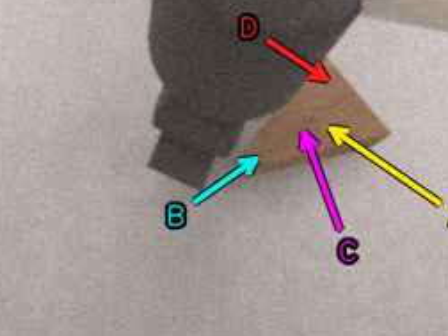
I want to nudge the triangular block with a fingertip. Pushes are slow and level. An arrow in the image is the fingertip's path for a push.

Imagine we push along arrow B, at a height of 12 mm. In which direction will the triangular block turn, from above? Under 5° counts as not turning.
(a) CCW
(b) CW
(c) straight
c
